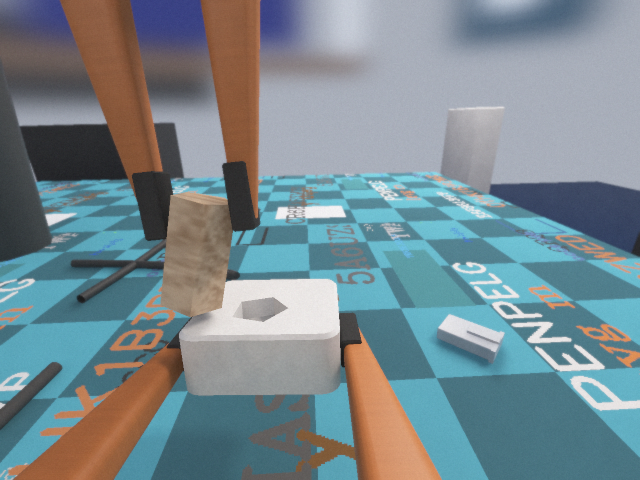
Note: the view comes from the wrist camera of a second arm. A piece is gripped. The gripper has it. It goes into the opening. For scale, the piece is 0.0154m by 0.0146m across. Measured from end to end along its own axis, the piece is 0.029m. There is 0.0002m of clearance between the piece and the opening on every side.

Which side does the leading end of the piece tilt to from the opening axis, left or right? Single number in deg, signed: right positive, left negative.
-13

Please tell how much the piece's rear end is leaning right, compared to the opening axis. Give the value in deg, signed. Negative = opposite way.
+13
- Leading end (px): (192, 302)
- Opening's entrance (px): (260, 308)
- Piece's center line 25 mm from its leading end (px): (203, 214)
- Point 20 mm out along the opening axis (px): (254, 241)
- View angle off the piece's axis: 63°
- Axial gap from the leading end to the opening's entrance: 4 mm
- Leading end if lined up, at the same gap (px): (258, 295)
